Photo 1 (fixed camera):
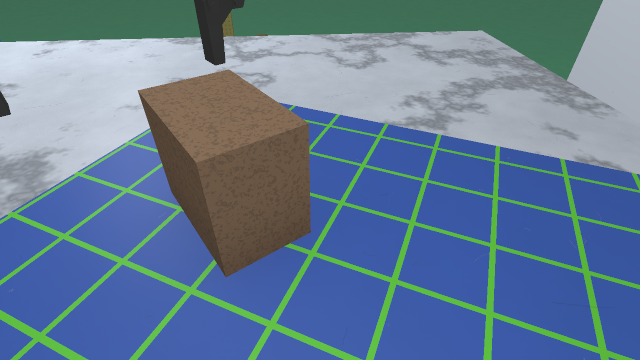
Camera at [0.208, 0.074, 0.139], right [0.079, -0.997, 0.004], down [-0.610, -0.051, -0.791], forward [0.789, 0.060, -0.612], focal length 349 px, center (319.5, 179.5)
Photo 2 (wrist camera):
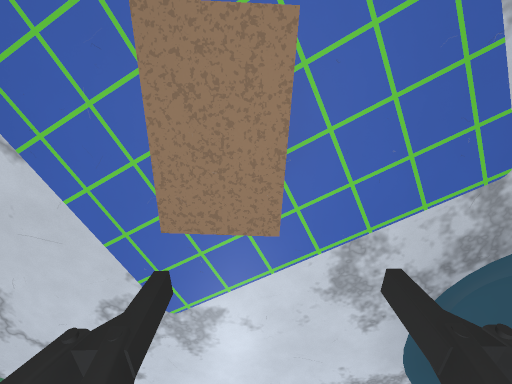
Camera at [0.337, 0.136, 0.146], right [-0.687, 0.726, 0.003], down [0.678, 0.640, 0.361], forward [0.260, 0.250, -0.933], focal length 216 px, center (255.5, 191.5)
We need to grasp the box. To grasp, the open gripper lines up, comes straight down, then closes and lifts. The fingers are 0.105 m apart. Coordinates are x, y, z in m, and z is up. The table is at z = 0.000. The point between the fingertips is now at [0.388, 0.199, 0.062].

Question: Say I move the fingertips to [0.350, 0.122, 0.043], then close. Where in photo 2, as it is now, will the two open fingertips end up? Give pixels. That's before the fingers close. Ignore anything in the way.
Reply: [93, 108] and [330, 106]

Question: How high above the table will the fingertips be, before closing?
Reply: 0.043 m

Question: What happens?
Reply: It's held firmly, and lifts cleanly.
